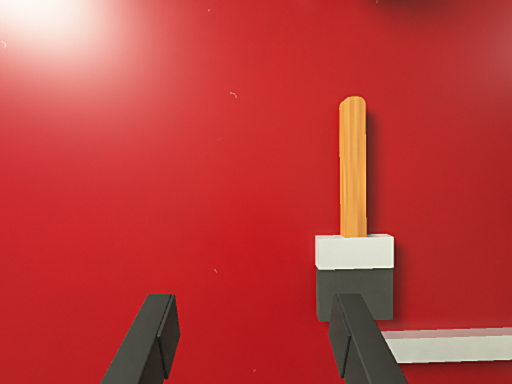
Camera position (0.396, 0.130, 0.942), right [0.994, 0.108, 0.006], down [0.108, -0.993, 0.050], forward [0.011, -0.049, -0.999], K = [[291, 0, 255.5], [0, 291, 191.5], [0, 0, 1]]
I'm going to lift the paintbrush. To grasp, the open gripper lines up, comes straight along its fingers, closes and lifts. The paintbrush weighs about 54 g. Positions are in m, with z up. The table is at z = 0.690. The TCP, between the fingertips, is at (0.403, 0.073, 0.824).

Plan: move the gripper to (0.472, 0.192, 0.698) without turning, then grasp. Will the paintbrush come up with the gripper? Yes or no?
Yes

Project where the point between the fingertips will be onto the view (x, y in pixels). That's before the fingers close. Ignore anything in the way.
(352, 112)

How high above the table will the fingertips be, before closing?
0.008 m

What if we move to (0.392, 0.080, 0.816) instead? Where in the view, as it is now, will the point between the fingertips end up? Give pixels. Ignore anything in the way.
(231, 287)

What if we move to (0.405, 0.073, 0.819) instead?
(259, 309)

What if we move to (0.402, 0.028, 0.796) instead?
(243, 373)

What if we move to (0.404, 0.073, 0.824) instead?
(258, 315)
